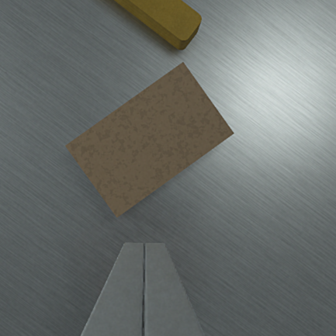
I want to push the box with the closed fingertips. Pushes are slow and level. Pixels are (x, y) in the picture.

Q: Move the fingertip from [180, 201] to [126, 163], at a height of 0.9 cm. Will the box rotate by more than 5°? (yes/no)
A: yes
